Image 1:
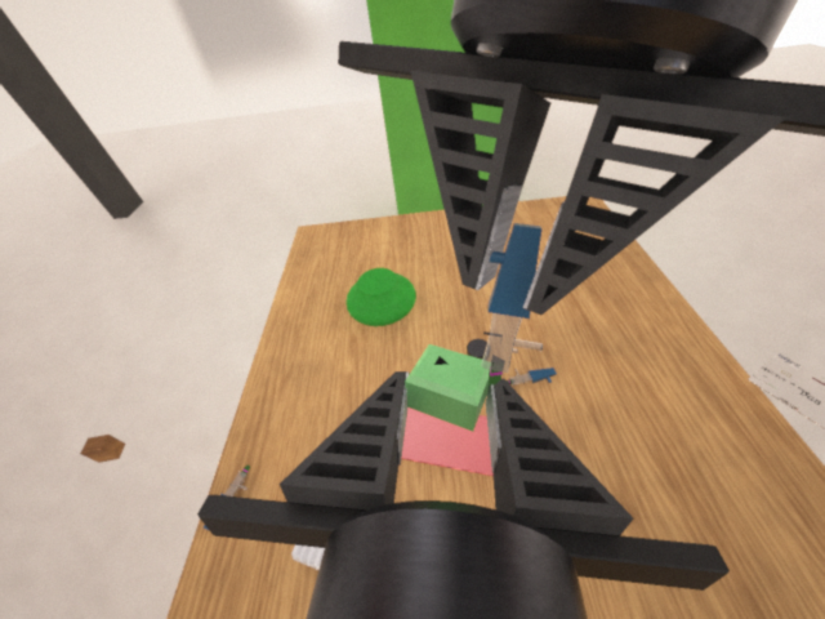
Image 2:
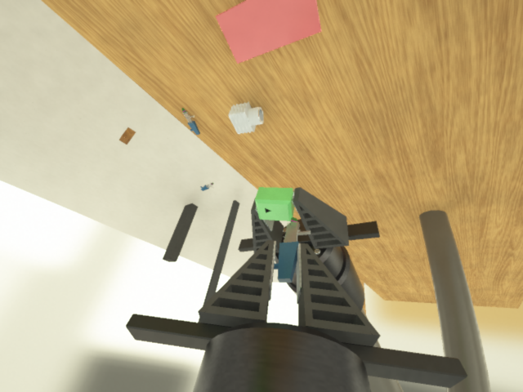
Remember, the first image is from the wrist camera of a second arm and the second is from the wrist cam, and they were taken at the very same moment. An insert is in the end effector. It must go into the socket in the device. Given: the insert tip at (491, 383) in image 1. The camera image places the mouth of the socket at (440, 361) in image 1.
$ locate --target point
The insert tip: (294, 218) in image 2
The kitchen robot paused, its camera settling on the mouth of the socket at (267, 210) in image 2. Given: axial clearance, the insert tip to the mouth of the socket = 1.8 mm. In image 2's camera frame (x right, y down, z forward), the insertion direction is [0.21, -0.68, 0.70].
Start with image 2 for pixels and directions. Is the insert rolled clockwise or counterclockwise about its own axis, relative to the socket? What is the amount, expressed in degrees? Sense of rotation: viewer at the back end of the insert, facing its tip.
Can't tell exactly from this view: probably between 0° and 31° counterclockwise. A closer look or another angle would help.
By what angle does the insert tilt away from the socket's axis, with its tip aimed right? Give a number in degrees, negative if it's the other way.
1
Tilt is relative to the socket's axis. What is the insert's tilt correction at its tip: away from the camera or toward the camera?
The tip needs 10° toward the camera.
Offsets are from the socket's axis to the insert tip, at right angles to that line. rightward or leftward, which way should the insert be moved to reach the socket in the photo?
leftward
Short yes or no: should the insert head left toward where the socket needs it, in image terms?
Yes
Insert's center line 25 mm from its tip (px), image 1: (506, 319)
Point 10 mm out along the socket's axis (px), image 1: (441, 341)
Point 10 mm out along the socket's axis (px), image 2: (264, 220)
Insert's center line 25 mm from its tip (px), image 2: (290, 242)
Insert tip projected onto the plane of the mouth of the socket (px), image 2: (294, 216)
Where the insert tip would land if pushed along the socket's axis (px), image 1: (490, 387)
